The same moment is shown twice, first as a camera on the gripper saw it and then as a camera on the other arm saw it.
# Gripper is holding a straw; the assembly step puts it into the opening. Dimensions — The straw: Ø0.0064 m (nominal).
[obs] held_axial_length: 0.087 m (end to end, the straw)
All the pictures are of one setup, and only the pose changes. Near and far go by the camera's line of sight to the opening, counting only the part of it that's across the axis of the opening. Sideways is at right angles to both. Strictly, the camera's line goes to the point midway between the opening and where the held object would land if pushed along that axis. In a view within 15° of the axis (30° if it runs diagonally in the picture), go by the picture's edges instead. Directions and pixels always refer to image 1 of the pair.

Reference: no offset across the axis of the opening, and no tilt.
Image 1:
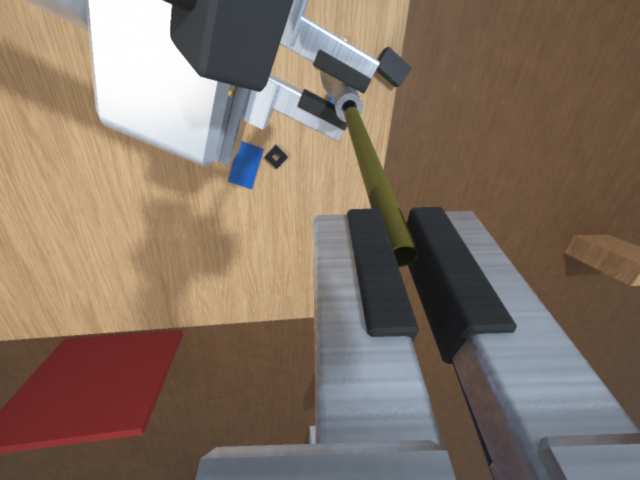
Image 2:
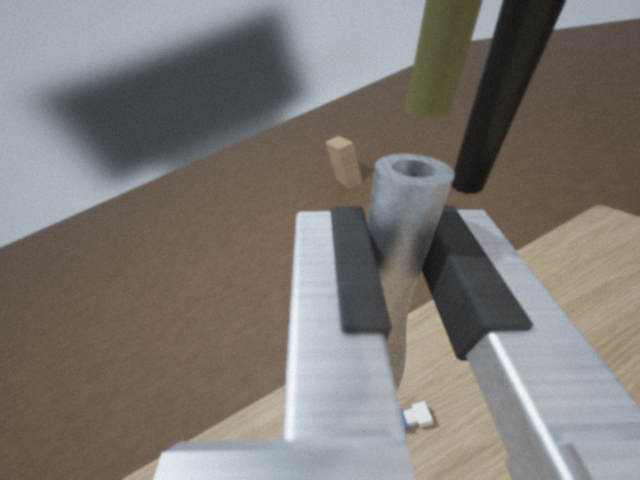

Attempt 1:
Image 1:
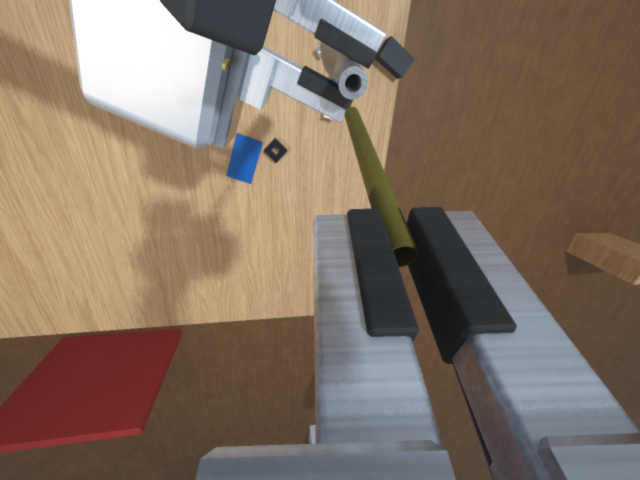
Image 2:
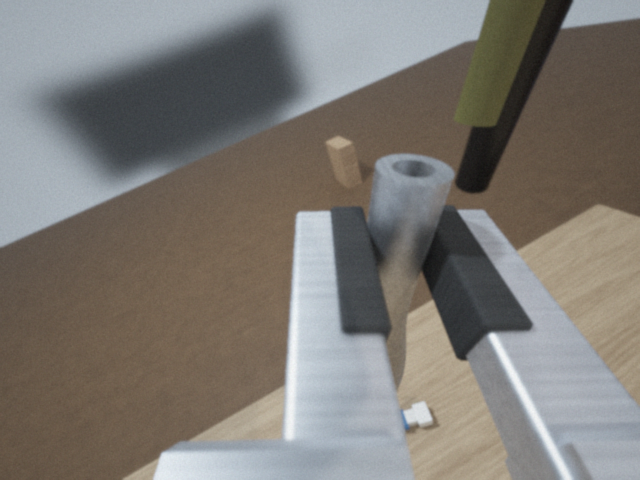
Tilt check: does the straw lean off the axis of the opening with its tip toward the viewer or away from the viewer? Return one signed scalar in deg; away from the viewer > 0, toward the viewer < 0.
0
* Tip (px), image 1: (351, 114)
